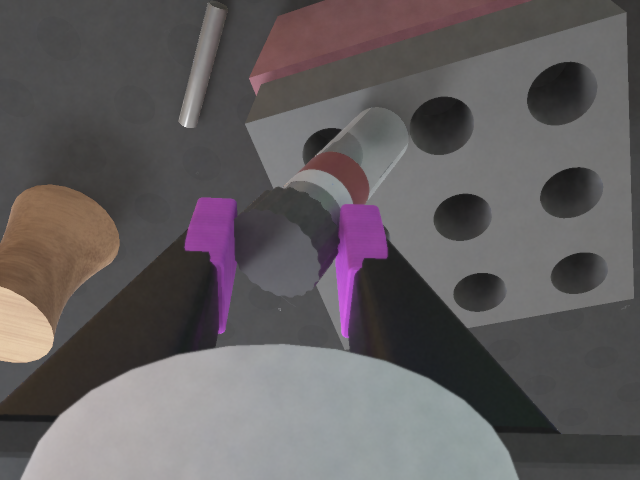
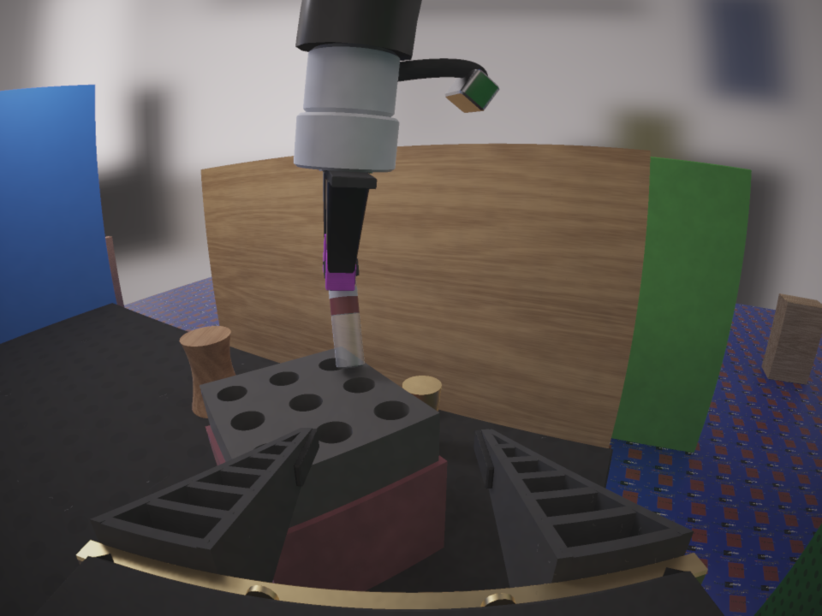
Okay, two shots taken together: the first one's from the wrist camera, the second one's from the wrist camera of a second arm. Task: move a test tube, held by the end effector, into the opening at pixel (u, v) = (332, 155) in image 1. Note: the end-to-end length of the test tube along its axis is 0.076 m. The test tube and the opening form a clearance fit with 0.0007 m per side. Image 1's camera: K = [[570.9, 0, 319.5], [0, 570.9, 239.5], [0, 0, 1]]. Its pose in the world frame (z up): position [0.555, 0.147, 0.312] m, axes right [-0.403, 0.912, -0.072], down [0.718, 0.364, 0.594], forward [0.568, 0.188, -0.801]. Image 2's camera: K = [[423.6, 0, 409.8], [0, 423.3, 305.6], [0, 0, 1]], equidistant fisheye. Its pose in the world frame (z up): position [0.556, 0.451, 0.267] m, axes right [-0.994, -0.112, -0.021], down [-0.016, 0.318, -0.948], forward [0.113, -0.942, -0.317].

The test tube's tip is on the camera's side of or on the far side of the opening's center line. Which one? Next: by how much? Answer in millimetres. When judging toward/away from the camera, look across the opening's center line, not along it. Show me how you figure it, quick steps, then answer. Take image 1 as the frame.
Image 1: tip at [380, 134], opening at [332, 155]
Image 2: tip at [350, 366], opening at [333, 364]
Let g be the gap along the axis, d the offset away from image 1's camera, and s the offset to the right in image 1
s ≈ 16.5 mm
In image 1 it looks -8.8 mm out along the axis: 0.47 g + 0.88 d - 0.07 s = -8.8
In image 2 it looks -2.9 mm out along the axis: 0.9 g - 0.04 d - 0.43 s = -2.9
Solving: g = 4.2 mm, d = -10.9 mm
So: camera's side, 10.9 mm
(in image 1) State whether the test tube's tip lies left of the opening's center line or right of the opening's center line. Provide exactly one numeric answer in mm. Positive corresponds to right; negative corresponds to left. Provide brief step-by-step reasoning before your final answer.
Tip at [380, 134], opening at [332, 155]
Gap along the axis ≈ 4.3 mm
Pushed straight in, it lands at [380, 129]
Its miss has a component of 46.7 px right
Scale that way ≈ 2.82 px/mm
Offset = 46.7 / 2.82 = 16.6 mm
So: 16.6
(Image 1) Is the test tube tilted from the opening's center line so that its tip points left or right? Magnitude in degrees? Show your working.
Tip at [380, 134]
50 mm back along its center line: [318, 204]
If it were straight, that would be at [383, 217]
The difference has a component of 65.1 px left
At about 3.65 px/mm, that's 65.1 / 3.65 = 17.8 mm
Its tail end leans asin(17.8 / 50) = 21° that way, so its tip points right
So: right, 21°
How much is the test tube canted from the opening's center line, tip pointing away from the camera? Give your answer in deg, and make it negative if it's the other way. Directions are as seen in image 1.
1
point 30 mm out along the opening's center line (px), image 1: [327, 200]
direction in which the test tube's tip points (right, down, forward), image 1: [0.42, -0.52, 0.74]
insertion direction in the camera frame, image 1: [0.07, -0.59, 0.80]
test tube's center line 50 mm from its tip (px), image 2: [343, 296]
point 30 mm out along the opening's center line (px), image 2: [329, 326]
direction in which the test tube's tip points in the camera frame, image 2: [0.10, 0.99, -0.03]
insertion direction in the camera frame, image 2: [0.02, 0.95, 0.32]
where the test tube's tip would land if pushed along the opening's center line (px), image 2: [351, 371]
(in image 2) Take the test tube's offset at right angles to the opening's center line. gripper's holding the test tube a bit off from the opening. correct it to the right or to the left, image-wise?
to the left
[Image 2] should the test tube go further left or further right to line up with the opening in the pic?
further left
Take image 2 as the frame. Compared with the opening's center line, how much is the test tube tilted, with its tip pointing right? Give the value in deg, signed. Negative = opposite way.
1
